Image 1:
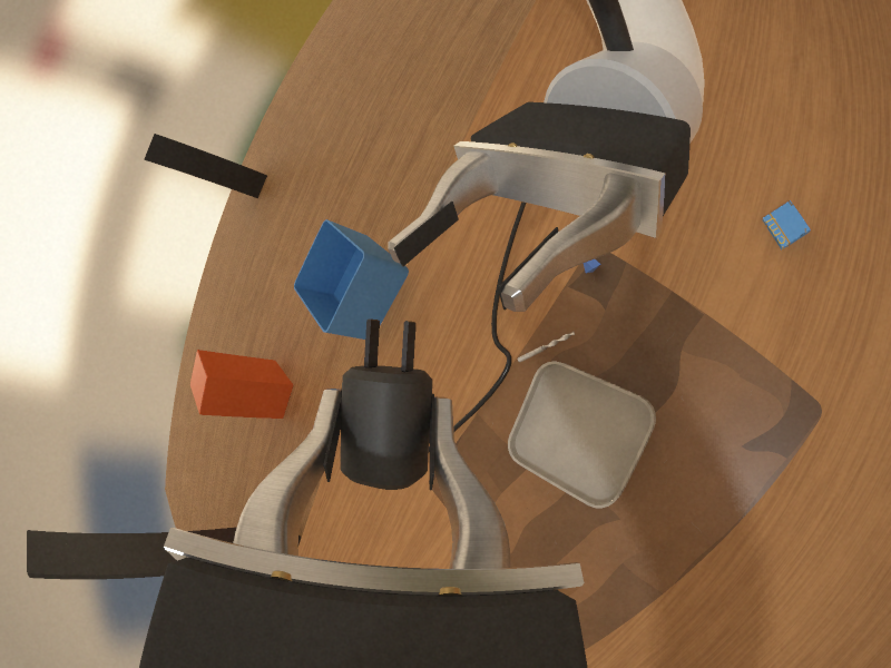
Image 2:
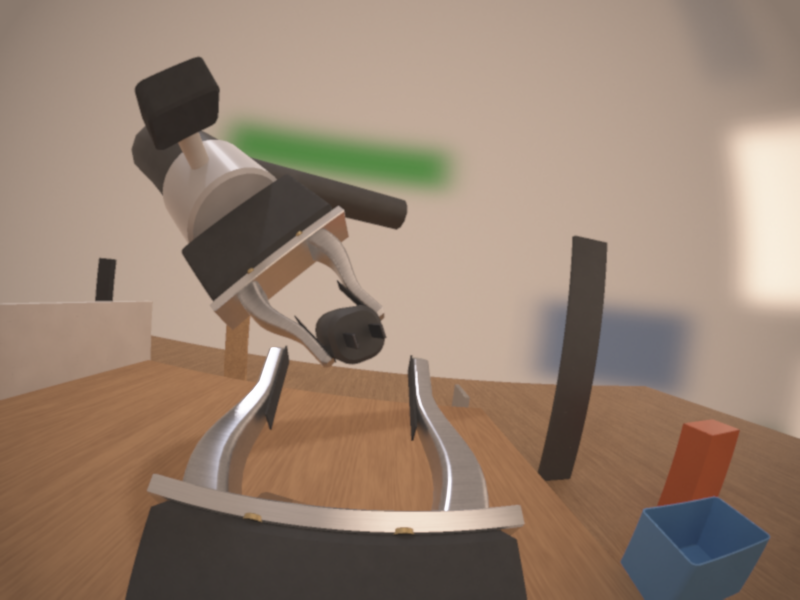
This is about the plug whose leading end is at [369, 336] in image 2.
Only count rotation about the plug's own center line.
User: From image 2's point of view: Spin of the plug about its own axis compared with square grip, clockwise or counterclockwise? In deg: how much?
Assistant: Clockwise, 22°
